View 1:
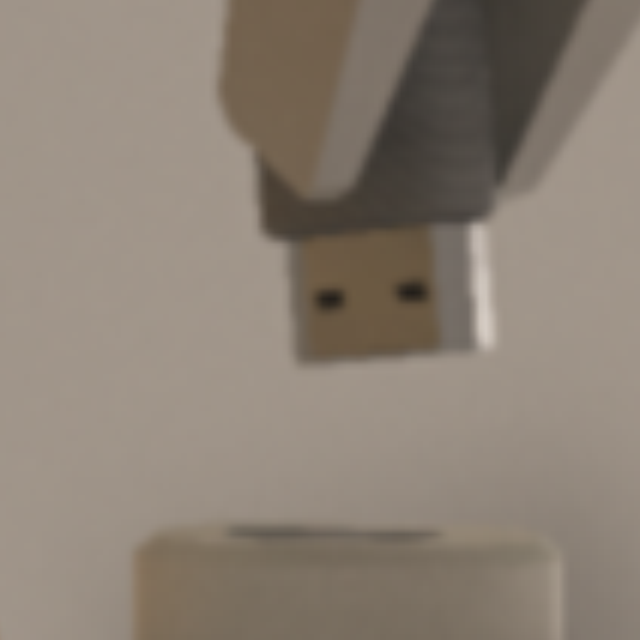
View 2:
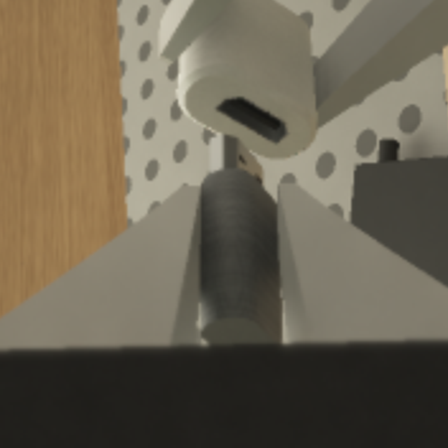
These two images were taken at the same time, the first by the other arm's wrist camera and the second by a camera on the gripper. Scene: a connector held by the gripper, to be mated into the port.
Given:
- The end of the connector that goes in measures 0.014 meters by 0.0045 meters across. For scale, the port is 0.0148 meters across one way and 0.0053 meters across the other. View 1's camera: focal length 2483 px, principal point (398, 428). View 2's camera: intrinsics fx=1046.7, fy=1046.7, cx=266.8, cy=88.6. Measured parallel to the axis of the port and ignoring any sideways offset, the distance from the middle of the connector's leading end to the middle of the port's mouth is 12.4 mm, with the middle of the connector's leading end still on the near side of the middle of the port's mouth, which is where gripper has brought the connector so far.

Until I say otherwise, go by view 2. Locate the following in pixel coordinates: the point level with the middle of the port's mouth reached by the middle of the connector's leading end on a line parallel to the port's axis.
(239, 110)

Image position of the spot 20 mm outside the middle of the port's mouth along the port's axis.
(255, 193)

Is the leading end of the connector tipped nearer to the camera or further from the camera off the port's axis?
nearer

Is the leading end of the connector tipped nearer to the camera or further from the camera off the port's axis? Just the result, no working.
nearer

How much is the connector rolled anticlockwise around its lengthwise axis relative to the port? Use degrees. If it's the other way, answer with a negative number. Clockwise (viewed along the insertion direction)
-24

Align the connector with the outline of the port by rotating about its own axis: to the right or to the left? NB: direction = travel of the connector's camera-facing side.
left

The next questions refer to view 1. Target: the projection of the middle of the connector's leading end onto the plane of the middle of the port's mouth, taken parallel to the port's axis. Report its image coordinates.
(386, 535)

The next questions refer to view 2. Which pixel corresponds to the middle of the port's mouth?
(255, 118)

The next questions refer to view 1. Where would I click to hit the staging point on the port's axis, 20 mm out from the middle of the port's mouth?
(336, 248)

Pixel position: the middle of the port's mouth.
(333, 534)

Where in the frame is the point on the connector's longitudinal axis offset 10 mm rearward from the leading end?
(377, 214)

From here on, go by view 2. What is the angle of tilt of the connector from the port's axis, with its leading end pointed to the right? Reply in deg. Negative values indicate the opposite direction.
-1

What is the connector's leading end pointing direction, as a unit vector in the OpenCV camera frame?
[-0.03, -0.73, 0.68]

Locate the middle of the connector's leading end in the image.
(239, 155)

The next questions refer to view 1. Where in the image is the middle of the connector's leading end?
(388, 357)

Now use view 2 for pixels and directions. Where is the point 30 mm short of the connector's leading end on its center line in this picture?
(241, 297)

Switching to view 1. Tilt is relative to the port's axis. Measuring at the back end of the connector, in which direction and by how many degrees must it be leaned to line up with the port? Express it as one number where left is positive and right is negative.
-5°
